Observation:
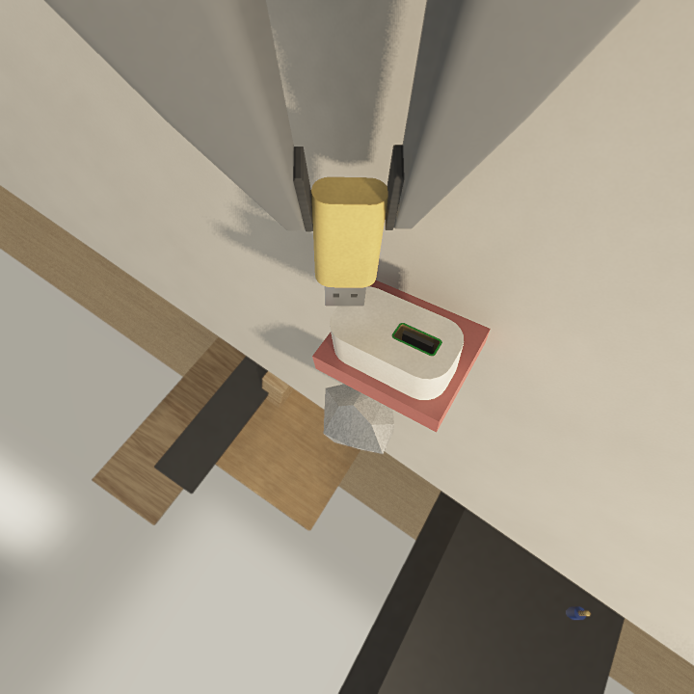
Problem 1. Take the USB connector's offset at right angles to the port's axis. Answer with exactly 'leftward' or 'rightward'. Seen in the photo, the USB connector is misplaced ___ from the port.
leftward

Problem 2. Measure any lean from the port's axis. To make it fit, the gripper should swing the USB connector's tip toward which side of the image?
Right

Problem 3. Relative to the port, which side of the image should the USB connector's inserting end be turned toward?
Right

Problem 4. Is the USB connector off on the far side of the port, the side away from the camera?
Yes

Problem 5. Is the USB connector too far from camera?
Yes

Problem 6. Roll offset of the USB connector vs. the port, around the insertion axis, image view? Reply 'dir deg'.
ccw 33

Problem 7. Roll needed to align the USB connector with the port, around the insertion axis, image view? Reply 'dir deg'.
cw 33

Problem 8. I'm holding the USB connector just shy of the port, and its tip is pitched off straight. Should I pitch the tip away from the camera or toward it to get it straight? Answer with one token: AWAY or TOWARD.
TOWARD
